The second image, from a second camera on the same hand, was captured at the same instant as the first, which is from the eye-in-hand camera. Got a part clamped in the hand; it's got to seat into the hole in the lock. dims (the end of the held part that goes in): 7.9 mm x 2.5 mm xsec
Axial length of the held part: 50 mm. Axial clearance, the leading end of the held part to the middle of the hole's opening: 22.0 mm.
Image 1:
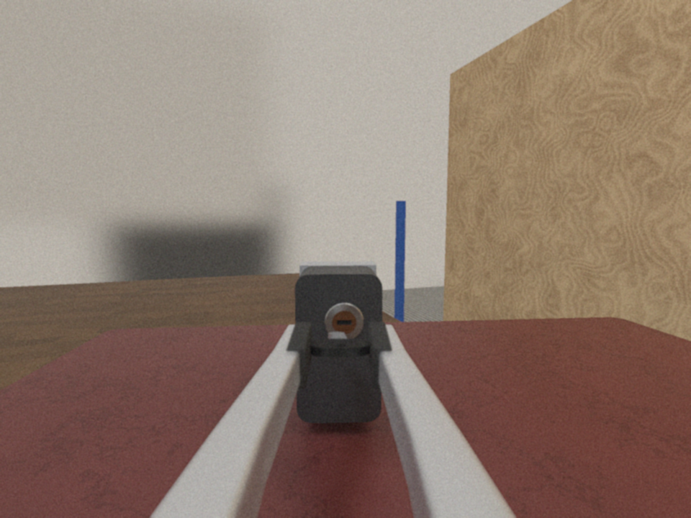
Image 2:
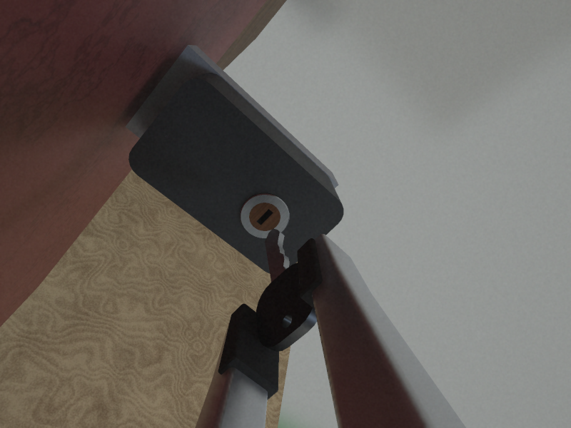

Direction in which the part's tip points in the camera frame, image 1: [-0.07, 0.06, 1.00]
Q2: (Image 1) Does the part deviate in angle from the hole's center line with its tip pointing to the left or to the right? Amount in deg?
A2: 3° left
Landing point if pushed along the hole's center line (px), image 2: [272, 209]
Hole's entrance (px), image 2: [264, 217]
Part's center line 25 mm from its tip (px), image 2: [281, 275]
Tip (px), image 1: [335, 334]
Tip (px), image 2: [273, 232]
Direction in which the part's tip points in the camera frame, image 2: [-0.14, -0.53, 0.83]
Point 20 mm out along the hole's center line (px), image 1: [345, 333]
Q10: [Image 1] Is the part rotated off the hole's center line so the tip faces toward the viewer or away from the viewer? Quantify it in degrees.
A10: 10° away
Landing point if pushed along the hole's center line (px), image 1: [335, 322]
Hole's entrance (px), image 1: [344, 322]
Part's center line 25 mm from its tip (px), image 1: [338, 341]
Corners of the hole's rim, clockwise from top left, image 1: [337, 320], [351, 320], [351, 324], [337, 324]
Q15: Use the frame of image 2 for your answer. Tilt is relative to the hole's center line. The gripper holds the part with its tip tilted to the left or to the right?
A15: The tip is tilted to the left.
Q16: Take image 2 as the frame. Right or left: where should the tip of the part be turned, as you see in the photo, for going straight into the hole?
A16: right
